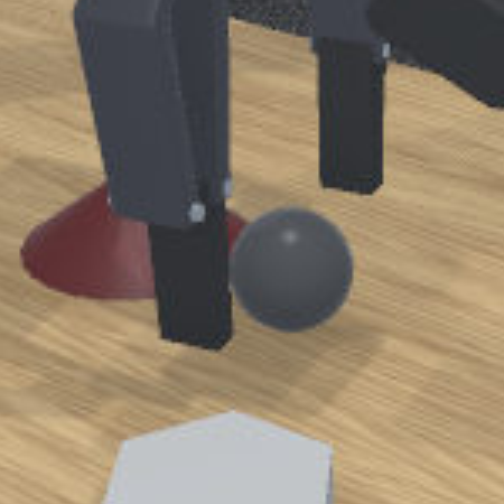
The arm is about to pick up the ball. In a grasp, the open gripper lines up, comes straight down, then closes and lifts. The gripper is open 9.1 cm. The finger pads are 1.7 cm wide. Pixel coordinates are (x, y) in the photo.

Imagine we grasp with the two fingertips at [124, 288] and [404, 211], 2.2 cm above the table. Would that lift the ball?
Yes
